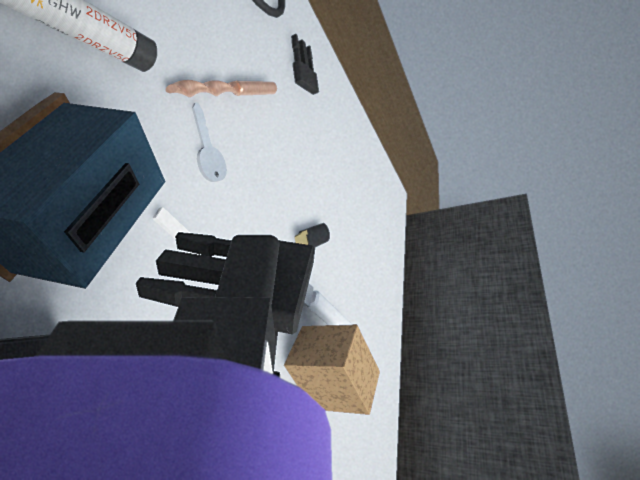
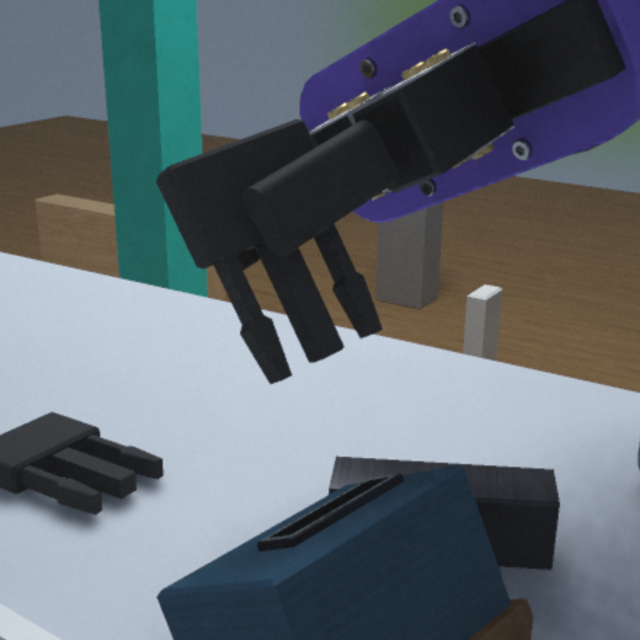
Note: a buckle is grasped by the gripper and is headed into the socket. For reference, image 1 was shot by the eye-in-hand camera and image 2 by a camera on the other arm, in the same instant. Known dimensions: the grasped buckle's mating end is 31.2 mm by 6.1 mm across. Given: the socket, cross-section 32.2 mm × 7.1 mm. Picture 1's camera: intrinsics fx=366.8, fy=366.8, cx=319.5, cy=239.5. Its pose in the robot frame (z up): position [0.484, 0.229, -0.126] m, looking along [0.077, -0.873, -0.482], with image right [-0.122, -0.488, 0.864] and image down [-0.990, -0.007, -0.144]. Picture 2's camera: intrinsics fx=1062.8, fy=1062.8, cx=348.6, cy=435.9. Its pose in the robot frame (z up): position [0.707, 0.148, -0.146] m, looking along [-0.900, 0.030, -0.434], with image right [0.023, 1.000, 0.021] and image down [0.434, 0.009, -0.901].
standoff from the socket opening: 28.4 mm
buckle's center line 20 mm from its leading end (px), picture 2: [287, 271]
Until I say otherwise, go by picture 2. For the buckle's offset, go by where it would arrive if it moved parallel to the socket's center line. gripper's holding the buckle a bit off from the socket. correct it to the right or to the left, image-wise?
to the left
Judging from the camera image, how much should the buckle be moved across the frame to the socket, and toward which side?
9.9 mm toward the left
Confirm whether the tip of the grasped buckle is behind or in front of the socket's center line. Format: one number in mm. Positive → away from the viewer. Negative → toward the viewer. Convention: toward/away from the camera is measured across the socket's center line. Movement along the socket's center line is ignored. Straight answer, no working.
14.1
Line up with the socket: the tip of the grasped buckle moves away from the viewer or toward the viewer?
toward
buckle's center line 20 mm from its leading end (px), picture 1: [220, 271]
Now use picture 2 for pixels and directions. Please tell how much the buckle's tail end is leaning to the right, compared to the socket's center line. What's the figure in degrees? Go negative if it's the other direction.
-5
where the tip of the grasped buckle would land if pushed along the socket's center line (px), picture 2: [371, 478]
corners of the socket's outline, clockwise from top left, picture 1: [129, 169], [136, 183], [86, 246], [75, 232]
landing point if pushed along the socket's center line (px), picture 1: [83, 247]
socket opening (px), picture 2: [331, 506]
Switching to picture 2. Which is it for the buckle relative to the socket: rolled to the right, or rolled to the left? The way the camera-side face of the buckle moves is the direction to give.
left
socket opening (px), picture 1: [108, 205]
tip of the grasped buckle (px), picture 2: [327, 356]
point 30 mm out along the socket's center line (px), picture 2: [281, 368]
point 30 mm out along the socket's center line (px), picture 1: [185, 219]
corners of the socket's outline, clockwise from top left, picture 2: [266, 538], [367, 480], [391, 476], [290, 535]
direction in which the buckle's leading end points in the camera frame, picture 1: [-0.99, -0.16, 0.06]
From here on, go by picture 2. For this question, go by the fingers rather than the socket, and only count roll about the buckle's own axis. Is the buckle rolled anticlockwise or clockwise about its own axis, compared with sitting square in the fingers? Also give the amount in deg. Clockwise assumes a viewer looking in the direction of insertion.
6° clockwise
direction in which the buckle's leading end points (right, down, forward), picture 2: [0.42, 0.90, 0.13]
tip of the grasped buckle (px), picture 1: [160, 261]
